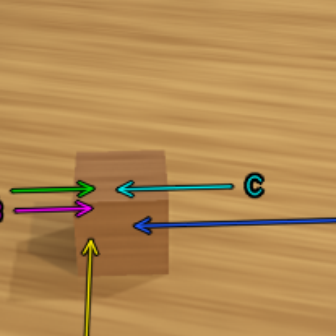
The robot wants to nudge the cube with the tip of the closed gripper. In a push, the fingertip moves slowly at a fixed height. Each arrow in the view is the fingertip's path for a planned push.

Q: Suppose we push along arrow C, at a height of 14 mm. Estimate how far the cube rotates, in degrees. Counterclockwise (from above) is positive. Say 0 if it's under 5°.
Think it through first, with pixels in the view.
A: The push goes from [231, 186] to [118, 189].
In the view, it goes mostly left.
The center of mass is at [122, 212].
The push's line passes above the center of mass.
Pushing left, above the center of mass, turns it counterclockwise.
Answer: 48
